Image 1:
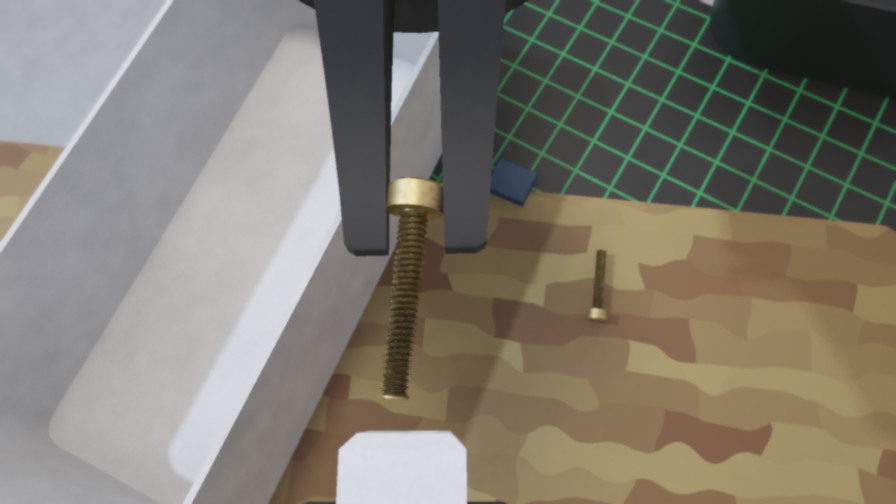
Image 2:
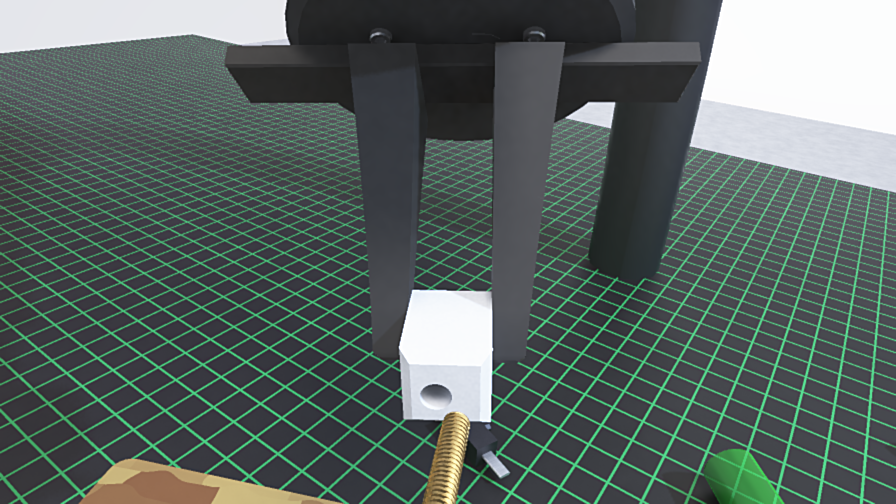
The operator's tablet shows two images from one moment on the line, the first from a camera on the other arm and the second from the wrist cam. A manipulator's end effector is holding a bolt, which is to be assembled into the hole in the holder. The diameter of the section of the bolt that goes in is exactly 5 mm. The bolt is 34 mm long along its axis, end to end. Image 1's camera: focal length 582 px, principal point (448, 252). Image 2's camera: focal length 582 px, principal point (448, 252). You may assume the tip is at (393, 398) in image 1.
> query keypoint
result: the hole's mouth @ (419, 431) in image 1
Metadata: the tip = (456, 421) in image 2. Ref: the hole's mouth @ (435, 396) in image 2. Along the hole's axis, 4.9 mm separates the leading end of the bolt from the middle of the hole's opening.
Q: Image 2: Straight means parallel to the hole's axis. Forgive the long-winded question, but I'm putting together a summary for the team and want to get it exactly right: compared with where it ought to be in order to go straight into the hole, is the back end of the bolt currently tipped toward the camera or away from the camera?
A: Toward

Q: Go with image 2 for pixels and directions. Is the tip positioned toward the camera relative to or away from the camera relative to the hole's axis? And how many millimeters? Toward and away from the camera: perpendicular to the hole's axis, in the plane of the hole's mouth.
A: Away, 1.0 mm

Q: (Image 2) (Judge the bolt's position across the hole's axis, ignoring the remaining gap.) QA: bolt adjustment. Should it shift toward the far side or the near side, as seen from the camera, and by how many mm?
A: Near side, 1.0 mm

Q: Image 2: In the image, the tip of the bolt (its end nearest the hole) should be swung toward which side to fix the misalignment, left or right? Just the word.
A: left

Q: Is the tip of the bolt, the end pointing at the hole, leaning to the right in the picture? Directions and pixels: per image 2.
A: Yes

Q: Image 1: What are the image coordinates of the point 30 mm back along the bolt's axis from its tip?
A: (414, 211)

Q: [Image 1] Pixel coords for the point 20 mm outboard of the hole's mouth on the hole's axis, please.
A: (421, 300)

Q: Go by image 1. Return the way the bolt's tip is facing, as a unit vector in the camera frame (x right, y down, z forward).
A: [-0.09, 0.97, -0.21]

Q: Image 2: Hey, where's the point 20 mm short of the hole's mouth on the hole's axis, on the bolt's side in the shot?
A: (425, 483)

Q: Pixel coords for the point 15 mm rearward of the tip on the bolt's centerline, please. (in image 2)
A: (443, 484)

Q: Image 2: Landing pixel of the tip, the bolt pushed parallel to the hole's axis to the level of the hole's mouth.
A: (457, 403)

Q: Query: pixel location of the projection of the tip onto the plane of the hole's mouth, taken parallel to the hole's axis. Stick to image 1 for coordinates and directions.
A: (393, 431)

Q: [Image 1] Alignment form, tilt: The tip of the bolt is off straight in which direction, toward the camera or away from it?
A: The tip is off straight by 4° away from the camera.

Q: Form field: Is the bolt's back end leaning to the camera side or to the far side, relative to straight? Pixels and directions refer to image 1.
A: The back end leans 4° to the camera side.

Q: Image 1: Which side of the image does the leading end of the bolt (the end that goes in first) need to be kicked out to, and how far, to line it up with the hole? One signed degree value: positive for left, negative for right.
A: -5°

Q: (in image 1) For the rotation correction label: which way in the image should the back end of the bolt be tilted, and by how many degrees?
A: Left, 5°
